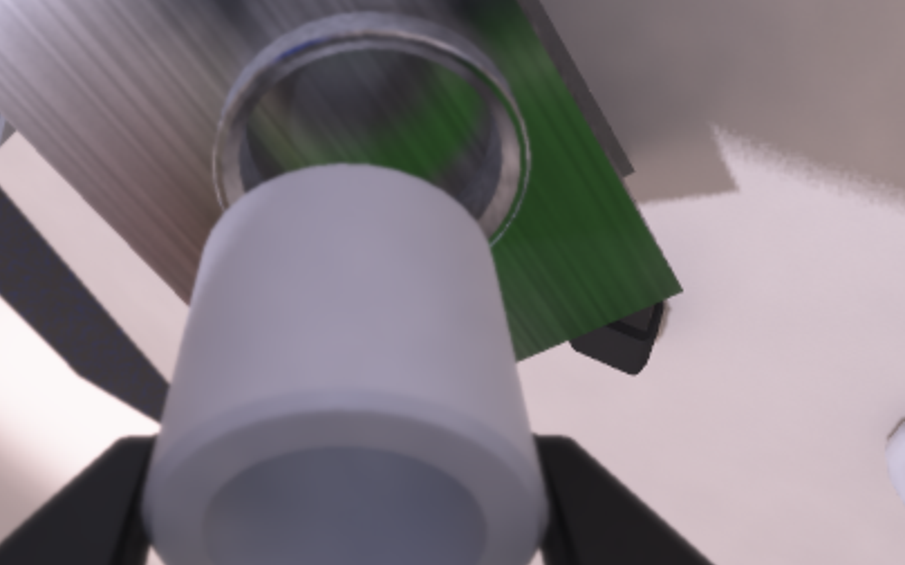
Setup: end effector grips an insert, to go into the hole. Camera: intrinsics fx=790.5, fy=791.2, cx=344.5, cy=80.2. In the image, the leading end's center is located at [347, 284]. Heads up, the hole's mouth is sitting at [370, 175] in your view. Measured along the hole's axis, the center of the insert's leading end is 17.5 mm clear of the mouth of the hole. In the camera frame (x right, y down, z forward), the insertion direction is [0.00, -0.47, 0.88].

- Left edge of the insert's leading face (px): [201, 286]
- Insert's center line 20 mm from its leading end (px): [345, 433]
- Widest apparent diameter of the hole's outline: 268 px
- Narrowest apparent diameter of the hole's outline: 221 px
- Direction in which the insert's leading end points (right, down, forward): [0.01, -0.49, 0.87]
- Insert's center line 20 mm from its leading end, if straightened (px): [347, 431]
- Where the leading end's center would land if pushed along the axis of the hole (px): [346, 195]
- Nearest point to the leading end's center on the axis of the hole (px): [375, 262]
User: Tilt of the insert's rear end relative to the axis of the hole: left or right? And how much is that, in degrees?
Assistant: 1 degree left
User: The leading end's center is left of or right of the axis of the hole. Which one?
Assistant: Left
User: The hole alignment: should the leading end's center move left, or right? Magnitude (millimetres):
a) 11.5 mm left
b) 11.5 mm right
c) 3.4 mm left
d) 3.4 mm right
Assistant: d
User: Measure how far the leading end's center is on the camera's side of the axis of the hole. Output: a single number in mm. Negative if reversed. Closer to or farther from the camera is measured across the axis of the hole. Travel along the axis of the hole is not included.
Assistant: -3.2
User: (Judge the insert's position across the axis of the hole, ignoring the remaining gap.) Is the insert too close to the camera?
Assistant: No.
